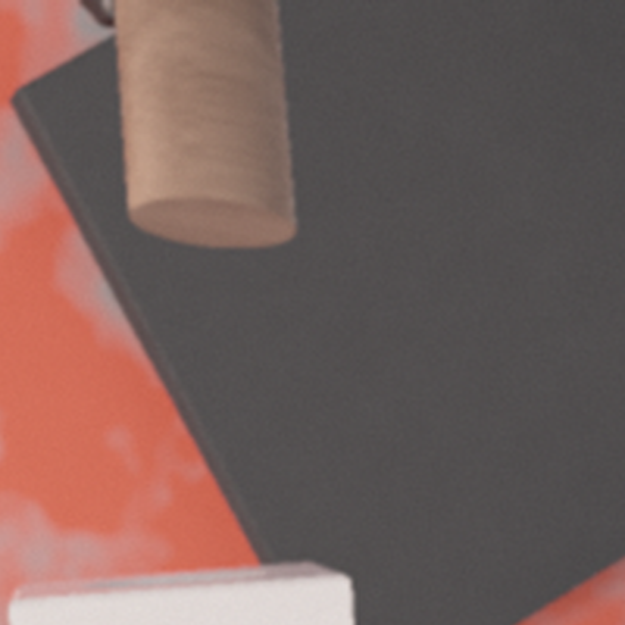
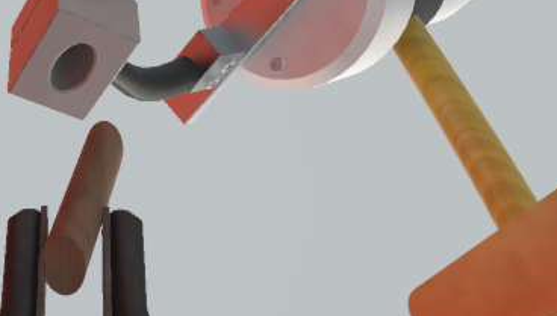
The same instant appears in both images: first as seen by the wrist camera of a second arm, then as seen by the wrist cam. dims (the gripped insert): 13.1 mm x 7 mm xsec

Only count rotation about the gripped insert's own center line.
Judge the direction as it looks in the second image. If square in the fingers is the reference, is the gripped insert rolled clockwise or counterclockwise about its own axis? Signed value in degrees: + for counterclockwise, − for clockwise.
-1

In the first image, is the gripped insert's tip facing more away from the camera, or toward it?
toward
